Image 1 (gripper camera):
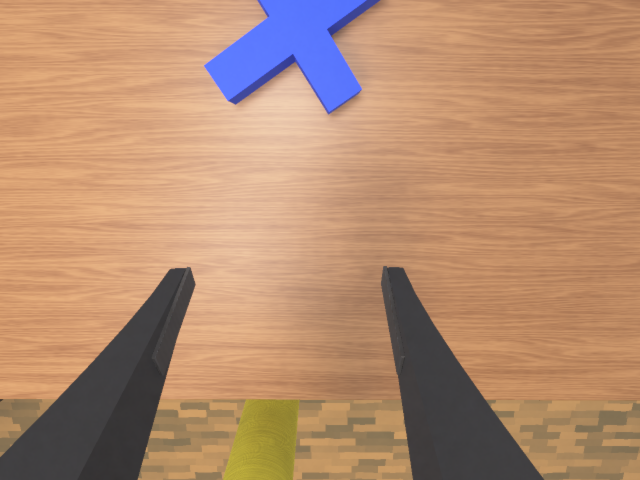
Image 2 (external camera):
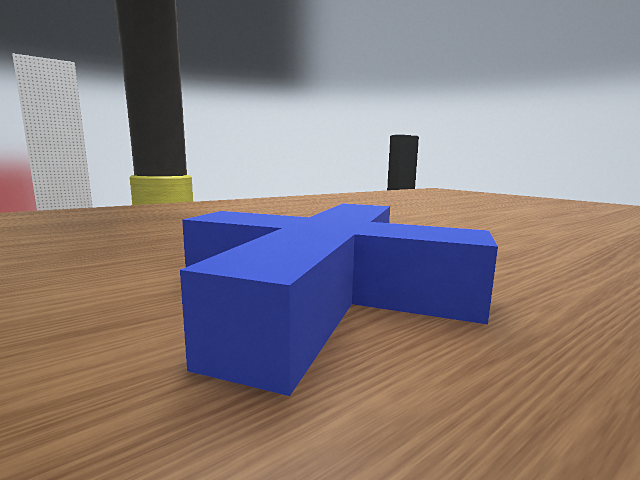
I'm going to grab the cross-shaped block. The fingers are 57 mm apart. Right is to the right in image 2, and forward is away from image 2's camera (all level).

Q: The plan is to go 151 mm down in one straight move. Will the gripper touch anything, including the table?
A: No.
